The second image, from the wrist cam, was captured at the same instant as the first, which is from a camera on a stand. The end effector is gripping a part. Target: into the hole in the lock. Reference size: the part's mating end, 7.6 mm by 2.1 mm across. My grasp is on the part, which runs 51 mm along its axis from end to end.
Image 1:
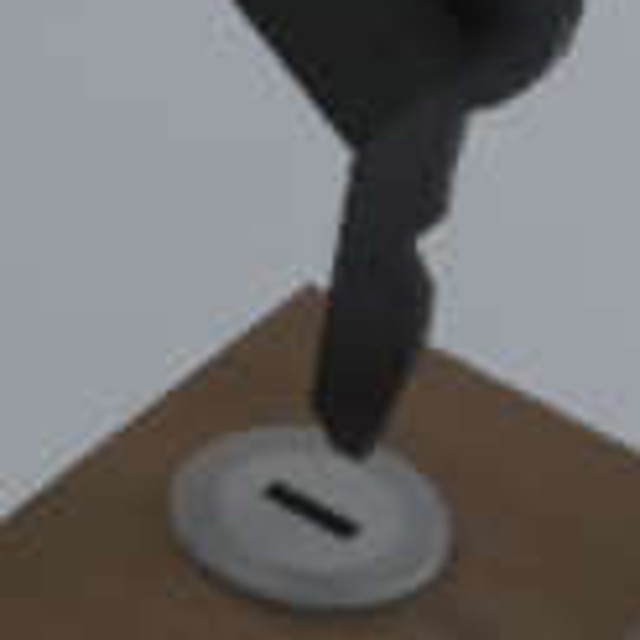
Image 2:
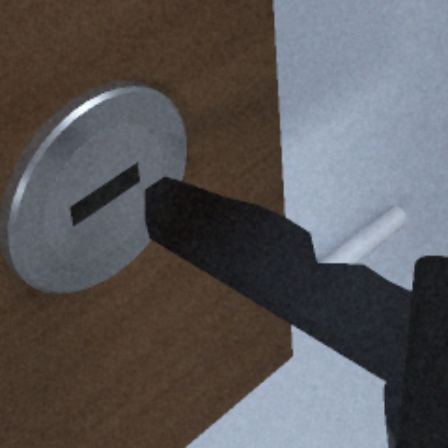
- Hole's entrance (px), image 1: (311, 511)
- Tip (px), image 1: (354, 450)
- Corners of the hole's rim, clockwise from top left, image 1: (257, 494), (276, 479), (364, 527), (346, 542)
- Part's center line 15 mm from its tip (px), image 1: (385, 277)
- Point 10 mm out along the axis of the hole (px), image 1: (329, 405)
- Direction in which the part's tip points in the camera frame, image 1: [-0.07, 0.84, 0.55]
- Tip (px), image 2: (157, 192)
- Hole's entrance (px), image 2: (105, 193)
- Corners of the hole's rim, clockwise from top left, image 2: (69, 207), (137, 161), (140, 181), (73, 226)
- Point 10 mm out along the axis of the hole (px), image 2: (187, 244)
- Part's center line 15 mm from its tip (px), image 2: (280, 264)
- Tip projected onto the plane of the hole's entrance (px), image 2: (114, 166)
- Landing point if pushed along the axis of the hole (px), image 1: (345, 505)

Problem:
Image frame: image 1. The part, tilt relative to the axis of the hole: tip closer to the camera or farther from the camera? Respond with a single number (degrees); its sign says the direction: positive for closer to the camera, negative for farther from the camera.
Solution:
5

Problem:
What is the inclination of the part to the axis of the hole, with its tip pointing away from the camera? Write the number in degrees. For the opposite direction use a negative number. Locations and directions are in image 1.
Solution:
-5

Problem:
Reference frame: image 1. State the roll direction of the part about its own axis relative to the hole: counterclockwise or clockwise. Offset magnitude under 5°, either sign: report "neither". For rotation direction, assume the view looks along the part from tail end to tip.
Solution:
neither

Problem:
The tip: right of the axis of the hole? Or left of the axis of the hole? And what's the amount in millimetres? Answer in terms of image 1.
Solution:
2.4 mm right

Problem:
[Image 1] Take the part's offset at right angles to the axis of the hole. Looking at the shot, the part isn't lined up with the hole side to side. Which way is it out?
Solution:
Right

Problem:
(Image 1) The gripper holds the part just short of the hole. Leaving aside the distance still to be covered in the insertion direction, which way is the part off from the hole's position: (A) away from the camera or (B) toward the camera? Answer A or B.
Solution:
A

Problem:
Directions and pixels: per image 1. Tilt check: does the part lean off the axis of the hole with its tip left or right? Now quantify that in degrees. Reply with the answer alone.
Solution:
0°

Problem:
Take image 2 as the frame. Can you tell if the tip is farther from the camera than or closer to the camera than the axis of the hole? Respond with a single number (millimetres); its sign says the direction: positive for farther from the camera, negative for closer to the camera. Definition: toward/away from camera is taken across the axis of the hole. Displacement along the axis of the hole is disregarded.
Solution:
-1.0

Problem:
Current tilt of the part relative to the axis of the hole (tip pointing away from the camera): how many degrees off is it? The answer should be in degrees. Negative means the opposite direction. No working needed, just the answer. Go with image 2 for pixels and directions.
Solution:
5

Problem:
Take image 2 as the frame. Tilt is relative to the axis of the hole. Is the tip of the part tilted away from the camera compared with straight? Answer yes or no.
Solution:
yes
